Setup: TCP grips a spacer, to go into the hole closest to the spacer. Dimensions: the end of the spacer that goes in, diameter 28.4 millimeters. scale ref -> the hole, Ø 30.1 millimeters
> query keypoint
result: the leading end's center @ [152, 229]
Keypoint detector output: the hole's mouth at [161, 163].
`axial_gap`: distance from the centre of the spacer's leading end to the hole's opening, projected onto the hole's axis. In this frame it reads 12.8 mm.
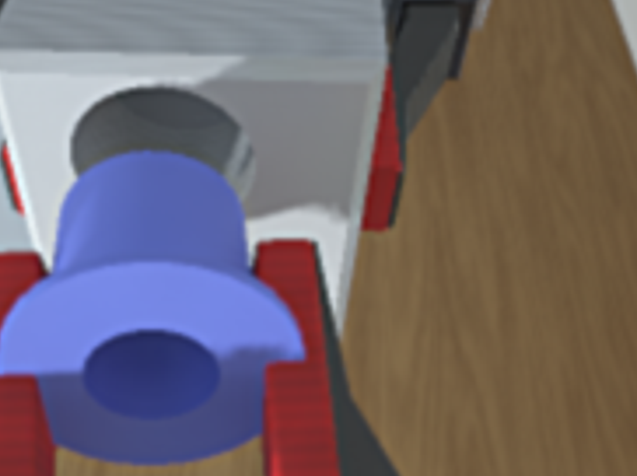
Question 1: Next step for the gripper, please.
Swing the spacer's back end 7° to the left and 8° away from the viewer, pivoting on its leading end. Shift the spacer 2.0 mm toward the viewer. Then guide it straight in.
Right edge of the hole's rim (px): [252, 182]
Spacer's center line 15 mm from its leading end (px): [151, 298]
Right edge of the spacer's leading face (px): [242, 240]
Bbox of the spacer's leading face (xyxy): [58, 151, 244, 296]
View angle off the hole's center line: 42°
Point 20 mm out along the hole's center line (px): [143, 254]
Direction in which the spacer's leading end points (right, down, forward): [-0.02, -0.67, 0.75]
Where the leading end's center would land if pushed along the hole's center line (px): [162, 173]
